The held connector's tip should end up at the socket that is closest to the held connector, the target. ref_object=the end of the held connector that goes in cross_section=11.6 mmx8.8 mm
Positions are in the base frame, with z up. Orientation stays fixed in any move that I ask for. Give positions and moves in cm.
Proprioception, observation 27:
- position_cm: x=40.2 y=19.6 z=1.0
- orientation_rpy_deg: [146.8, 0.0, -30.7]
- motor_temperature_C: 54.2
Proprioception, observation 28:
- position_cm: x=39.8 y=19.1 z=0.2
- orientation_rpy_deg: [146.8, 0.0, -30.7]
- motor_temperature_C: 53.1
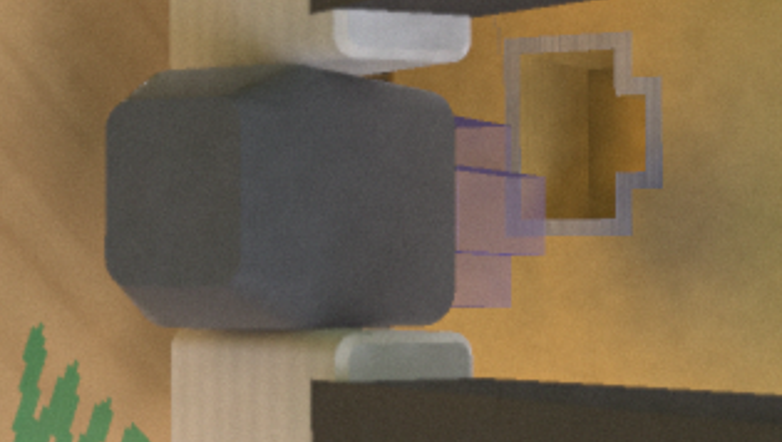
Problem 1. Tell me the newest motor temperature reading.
53.1 C
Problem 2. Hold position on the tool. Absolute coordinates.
x=39.8 y=19.1 z=0.2
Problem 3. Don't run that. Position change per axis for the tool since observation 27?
x=-0.4 y=-0.5 z=-0.8
